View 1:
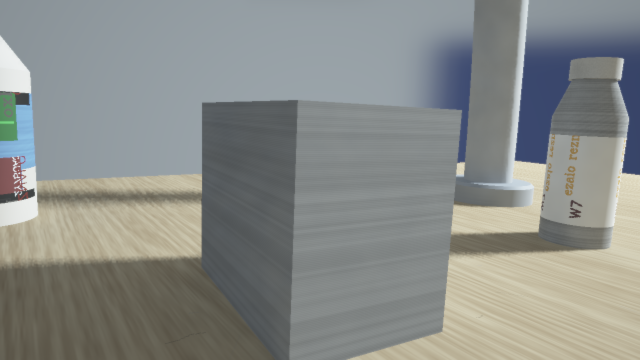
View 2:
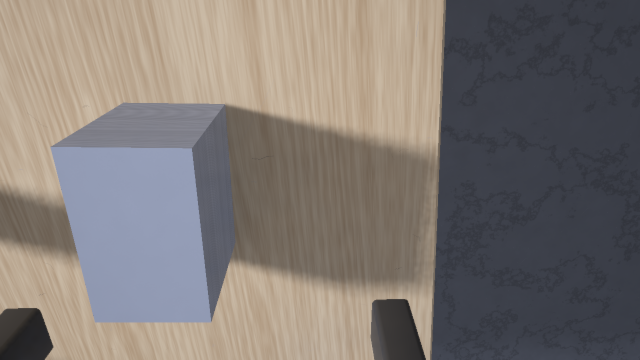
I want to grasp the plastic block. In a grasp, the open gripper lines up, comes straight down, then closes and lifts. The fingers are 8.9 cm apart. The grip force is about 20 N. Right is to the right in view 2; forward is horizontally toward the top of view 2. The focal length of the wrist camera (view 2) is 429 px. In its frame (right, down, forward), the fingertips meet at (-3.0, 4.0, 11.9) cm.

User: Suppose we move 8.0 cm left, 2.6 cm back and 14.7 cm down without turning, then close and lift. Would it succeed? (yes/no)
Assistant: no

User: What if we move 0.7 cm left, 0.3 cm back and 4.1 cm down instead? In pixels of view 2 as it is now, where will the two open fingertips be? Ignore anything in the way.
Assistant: (93, 254) and (337, 248)

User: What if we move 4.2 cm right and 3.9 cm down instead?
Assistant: (225, 248) and (472, 242)

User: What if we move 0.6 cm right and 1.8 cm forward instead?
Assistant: (52, 273) and (396, 265)

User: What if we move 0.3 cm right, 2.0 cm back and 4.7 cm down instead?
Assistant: (135, 282) and (361, 276)

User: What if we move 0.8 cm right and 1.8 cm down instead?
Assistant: (105, 286) and (388, 279)

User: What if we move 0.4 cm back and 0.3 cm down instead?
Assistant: (58, 331) and (368, 324)
